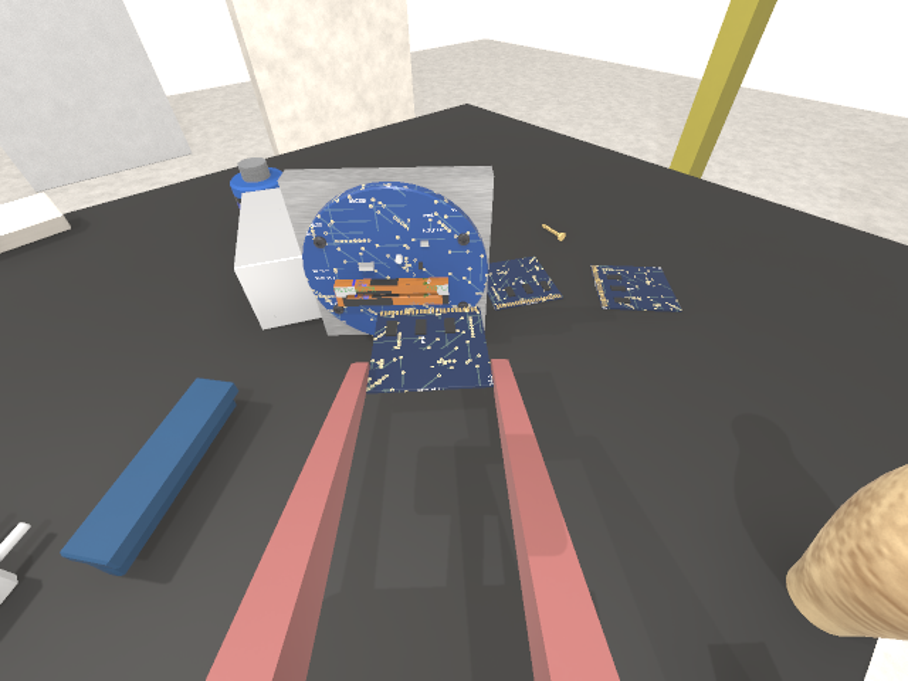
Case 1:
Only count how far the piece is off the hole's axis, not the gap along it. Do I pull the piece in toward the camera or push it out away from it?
Push it out away from the camera, 13.8 mm.

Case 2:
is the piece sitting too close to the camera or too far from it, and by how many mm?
too close to the camera, 13.8 mm

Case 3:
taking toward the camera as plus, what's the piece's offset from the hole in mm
+13.8 mm

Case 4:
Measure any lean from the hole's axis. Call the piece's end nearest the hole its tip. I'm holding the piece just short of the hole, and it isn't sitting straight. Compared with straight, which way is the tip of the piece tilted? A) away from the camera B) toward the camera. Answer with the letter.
A

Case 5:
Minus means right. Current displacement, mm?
-20.4 mm
